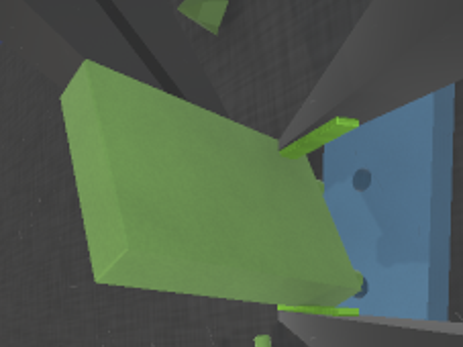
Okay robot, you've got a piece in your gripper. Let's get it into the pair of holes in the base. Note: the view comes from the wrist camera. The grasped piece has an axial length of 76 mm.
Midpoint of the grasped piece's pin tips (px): (336, 233)
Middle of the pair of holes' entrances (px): (360, 233)
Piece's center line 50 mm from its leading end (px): (198, 194)
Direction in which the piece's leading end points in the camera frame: [0.71, 0.10, 0.69]
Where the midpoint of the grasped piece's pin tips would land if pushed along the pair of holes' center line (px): (352, 235)
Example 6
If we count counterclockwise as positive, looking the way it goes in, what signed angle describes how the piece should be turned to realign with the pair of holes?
-31°
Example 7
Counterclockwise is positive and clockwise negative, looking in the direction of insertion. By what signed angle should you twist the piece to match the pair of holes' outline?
-31°
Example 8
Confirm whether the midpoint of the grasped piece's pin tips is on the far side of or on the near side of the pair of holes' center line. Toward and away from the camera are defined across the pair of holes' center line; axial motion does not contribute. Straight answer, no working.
Far side
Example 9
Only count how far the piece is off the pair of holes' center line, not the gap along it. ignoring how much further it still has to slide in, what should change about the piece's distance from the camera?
make it closer
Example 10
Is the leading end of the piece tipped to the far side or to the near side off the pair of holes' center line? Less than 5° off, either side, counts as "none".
none
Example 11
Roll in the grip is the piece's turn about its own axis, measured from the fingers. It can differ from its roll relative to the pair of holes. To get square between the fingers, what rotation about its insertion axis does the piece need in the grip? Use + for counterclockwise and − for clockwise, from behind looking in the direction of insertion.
-29°
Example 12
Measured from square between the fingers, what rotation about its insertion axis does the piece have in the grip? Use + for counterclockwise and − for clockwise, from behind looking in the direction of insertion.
29°
